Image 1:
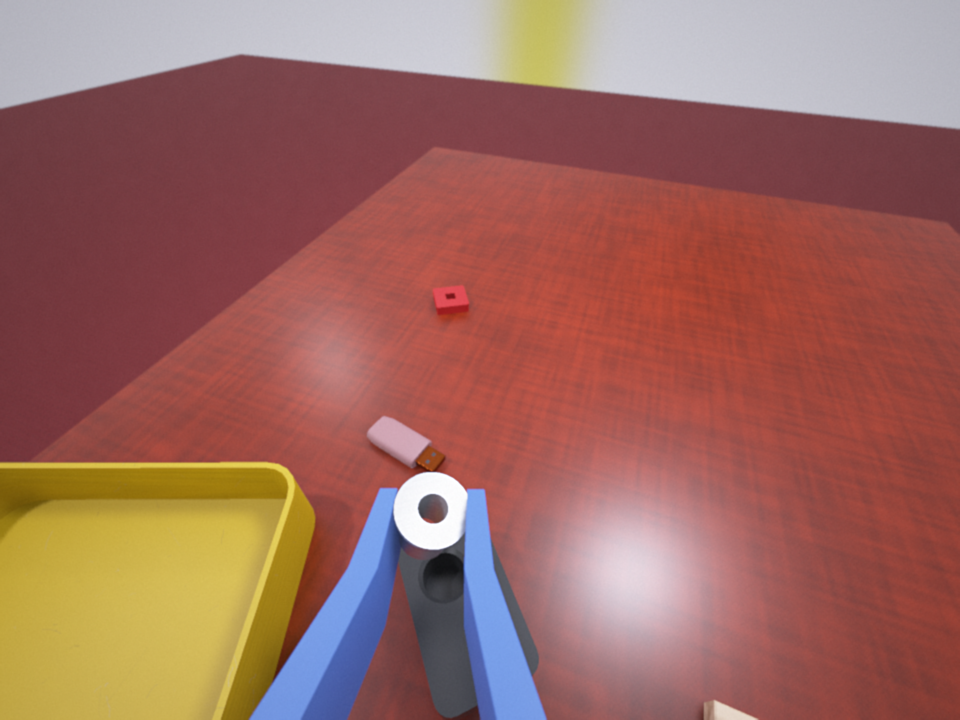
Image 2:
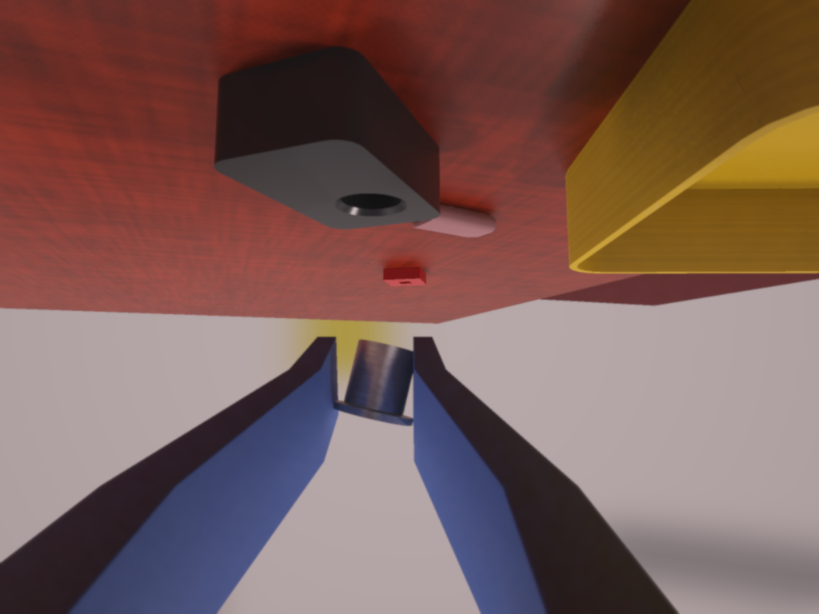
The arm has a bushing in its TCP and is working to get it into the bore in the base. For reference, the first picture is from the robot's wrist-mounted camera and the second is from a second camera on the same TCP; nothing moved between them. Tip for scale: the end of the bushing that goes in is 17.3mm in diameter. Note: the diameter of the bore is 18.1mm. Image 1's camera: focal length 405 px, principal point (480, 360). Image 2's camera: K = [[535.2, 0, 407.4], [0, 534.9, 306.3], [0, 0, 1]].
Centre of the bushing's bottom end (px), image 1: (423, 532)
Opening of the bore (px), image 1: (444, 574)
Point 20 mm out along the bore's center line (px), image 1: (442, 556)
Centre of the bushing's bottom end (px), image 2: (388, 346)
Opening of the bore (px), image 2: (371, 205)
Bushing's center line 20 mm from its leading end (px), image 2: (371, 415)
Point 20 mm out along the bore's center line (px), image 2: (370, 271)
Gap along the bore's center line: 42 mm
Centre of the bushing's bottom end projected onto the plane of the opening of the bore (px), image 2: (388, 206)
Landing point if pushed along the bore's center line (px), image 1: (431, 572)
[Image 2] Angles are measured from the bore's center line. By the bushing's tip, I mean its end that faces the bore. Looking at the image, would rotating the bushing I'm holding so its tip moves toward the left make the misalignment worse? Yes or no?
No
